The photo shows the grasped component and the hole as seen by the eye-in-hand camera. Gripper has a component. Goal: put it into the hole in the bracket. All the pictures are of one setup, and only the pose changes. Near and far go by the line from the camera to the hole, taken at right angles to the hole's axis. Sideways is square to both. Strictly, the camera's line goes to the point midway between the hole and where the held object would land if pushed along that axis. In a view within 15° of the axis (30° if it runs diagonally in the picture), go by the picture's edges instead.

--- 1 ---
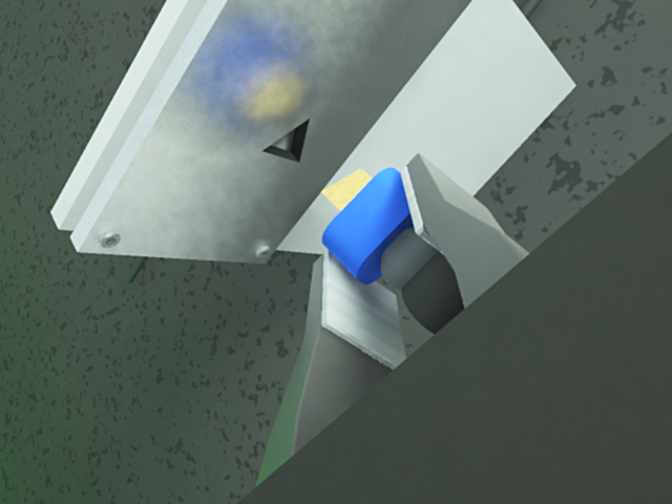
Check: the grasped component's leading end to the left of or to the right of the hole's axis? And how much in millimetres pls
right, 2.4 mm
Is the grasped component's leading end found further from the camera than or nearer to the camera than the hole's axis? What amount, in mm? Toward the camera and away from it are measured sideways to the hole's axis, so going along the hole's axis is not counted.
further, 5.4 mm
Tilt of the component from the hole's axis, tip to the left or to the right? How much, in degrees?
left, 5.9°
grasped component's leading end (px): [340, 189]
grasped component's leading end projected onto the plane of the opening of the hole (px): [305, 148]
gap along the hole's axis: 17.2 mm

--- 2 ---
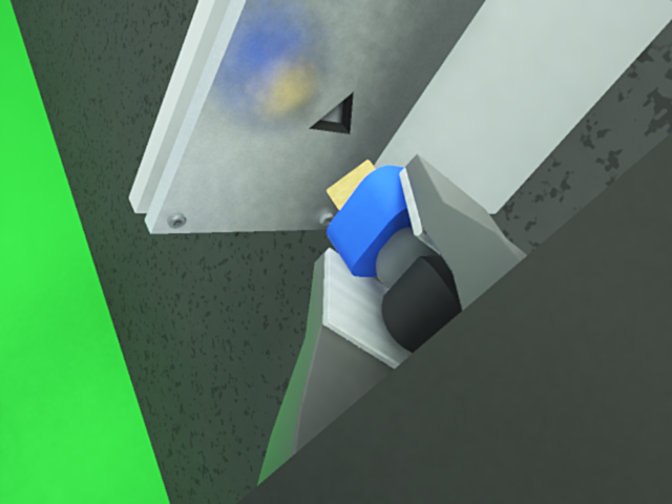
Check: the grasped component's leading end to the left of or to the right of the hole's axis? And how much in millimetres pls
left, 6.8 mm
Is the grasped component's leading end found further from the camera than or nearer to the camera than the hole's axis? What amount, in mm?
further, 3.1 mm
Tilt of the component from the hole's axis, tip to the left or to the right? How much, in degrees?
0.0°
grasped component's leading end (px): [351, 181]
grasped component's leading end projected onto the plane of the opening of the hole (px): [322, 139]
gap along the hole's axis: 16.8 mm

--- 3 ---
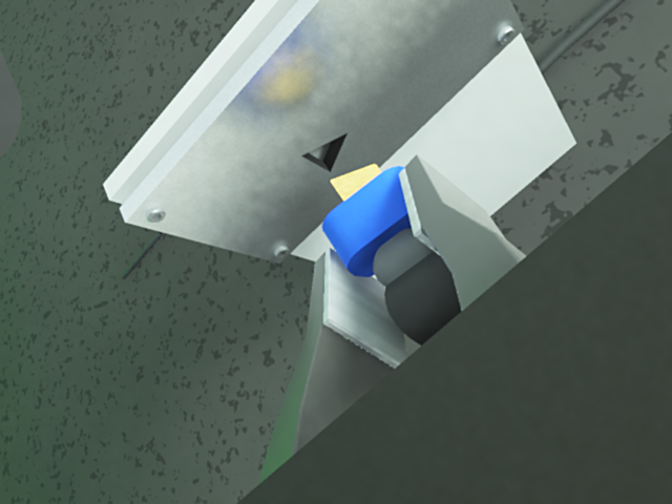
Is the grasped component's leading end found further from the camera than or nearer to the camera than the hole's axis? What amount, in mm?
nearer, 9.1 mm
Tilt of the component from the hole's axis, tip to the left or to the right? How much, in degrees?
0.0°
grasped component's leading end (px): [351, 181]
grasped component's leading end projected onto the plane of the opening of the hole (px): [318, 135]
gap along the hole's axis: 18.9 mm

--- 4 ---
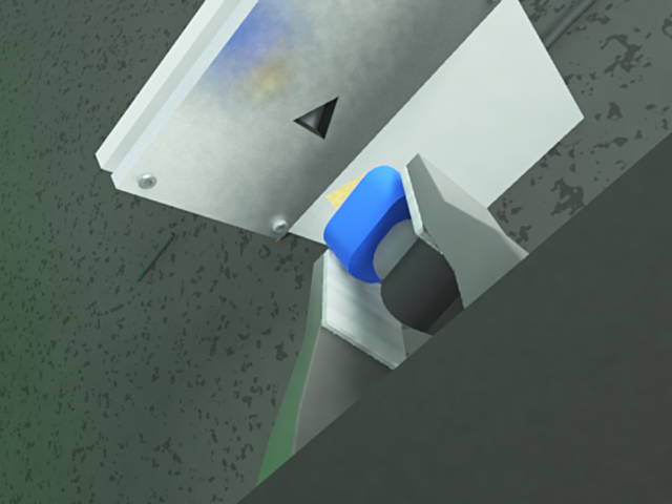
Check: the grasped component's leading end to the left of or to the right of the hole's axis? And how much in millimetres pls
left, 5.6 mm
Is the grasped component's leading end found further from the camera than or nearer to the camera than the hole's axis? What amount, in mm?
further, 1.6 mm
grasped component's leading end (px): [349, 193]
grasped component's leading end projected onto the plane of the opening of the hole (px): [306, 134]
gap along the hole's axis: 26.5 mm

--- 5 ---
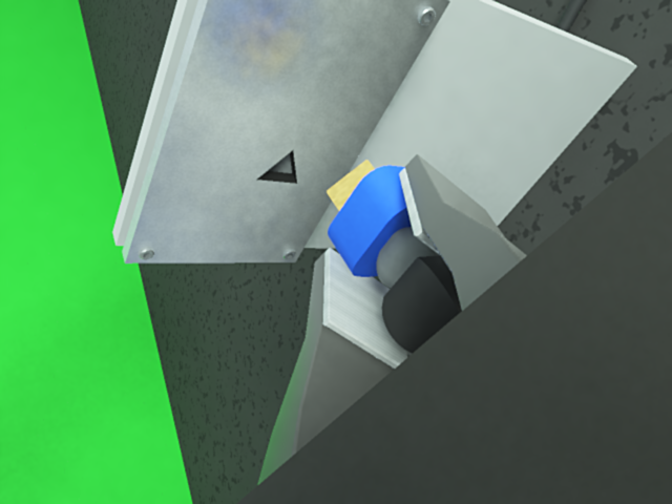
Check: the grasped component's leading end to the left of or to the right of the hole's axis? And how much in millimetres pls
right, 16.1 mm
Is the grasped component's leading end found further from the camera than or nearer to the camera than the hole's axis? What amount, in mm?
nearer, 15.9 mm
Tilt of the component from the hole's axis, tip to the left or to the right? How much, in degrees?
left, 4.0°
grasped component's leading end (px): [351, 181]
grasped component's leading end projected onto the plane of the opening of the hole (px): [310, 112]
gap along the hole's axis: 30.0 mm

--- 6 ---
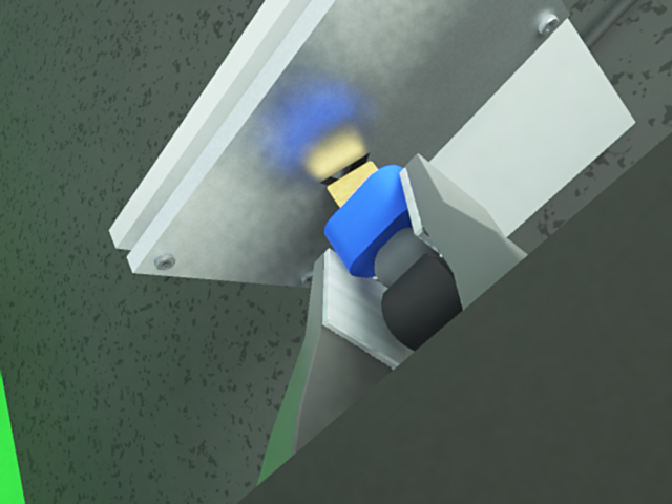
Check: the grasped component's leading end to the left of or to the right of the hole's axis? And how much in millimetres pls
0.0 mm
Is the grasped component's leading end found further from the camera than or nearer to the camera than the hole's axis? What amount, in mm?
0.0 mm
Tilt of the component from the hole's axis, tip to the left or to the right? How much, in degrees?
0.0°
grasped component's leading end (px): [351, 181]
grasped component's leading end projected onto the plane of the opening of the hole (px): [348, 176]
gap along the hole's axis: 1.8 mm

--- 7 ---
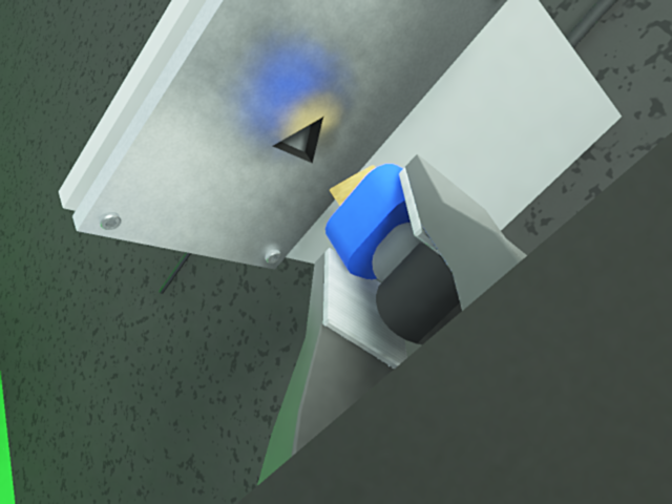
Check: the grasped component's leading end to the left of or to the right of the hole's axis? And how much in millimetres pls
right, 4.5 mm
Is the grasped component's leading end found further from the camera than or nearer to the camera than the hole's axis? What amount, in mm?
further, 13.0 mm
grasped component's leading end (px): [354, 185]
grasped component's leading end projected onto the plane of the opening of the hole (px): [335, 159]
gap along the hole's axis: 11.3 mm

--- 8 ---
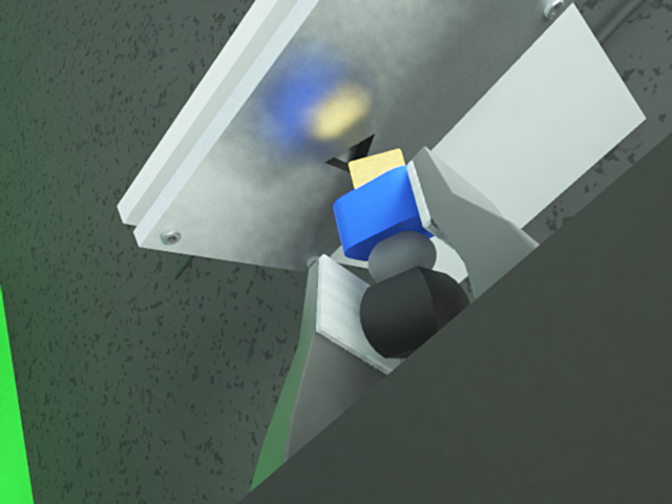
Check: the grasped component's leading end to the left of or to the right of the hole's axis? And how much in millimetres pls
right, 4.0 mm
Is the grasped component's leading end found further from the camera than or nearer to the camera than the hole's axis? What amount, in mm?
nearer, 1.6 mm
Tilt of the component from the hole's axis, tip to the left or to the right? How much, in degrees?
right, 18.5°
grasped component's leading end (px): [375, 162]
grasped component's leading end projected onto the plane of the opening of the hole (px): [363, 145]
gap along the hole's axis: 6.6 mm
